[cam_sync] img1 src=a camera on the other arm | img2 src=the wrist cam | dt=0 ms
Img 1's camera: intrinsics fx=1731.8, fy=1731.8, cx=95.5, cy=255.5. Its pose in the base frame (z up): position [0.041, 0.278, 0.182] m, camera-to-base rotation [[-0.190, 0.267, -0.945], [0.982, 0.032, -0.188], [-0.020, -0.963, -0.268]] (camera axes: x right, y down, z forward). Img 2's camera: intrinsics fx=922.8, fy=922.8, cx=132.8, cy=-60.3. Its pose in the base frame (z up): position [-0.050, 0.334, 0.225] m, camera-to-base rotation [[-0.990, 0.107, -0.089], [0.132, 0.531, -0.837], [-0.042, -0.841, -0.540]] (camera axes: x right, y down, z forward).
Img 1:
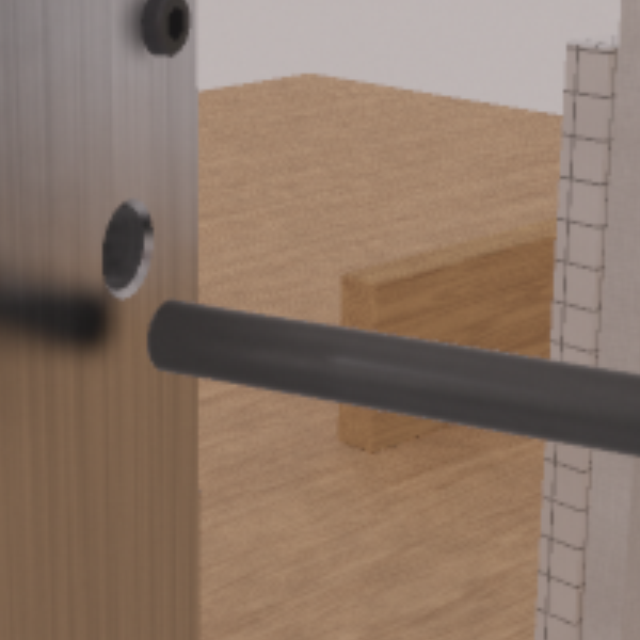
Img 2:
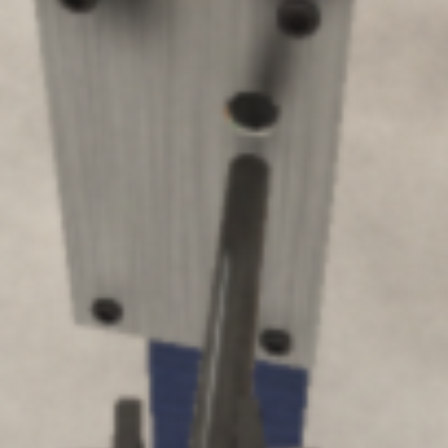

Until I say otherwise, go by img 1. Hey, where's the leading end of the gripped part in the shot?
(160, 334)
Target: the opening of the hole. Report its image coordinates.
(128, 248)
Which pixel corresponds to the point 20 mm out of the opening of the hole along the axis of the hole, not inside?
(403, 288)
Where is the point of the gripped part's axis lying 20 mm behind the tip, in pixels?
(442, 382)
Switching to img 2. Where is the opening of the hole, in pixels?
(252, 114)
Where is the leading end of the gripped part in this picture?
(250, 166)
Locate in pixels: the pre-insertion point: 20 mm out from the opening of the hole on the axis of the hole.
(226, 256)
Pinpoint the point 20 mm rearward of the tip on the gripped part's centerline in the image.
(232, 319)
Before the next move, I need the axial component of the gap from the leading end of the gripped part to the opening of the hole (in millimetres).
2
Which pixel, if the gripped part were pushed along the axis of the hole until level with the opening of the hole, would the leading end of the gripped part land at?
(252, 151)
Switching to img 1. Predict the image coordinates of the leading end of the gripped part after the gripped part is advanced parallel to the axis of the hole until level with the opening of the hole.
(130, 329)
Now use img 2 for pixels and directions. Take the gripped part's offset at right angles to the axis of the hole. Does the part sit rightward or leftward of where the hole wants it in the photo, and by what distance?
Rightward, 1 mm
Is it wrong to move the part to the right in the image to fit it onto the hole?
Yes
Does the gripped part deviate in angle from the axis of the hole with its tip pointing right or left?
Left
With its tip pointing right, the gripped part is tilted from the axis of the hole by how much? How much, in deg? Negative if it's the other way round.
-2.5
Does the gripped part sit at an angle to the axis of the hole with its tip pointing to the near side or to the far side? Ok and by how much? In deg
0.6 deg to the near side
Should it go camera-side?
Yes.
